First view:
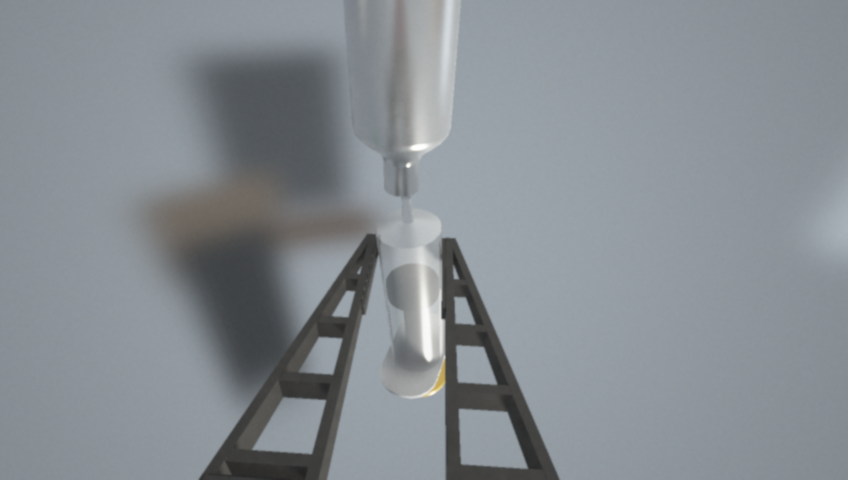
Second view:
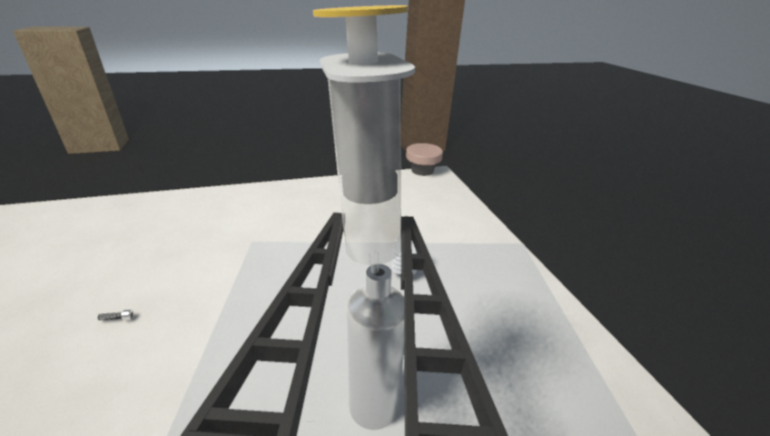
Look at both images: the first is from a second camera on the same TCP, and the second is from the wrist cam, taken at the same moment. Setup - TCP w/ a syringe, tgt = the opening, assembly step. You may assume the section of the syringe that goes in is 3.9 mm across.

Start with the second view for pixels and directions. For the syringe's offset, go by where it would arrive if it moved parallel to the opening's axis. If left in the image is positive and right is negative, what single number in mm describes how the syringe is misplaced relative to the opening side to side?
+1.8 mm
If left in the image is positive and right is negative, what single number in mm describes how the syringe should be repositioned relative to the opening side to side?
-1.8 mm
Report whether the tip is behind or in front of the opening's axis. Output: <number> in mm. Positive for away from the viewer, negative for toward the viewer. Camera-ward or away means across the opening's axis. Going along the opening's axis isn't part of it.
-2.0
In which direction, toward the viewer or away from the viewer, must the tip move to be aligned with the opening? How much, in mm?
away, 2.0 mm
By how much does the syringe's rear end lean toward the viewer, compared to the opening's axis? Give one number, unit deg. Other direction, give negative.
-1.3
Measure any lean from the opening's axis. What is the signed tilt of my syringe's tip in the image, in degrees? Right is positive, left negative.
3.9°
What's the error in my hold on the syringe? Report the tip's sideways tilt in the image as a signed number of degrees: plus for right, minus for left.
3.9°
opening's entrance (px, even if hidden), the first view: (401, 187)
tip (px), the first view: (406, 197)
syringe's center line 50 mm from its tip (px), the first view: (413, 300)
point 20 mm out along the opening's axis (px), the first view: (401, 235)
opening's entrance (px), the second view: (378, 272)
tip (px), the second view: (374, 271)
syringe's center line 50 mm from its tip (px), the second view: (369, 164)
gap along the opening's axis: 2.3 mm
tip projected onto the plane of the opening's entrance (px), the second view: (374, 275)
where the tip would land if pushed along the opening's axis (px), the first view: (406, 191)
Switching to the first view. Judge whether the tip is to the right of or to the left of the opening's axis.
right
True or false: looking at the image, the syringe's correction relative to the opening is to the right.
False
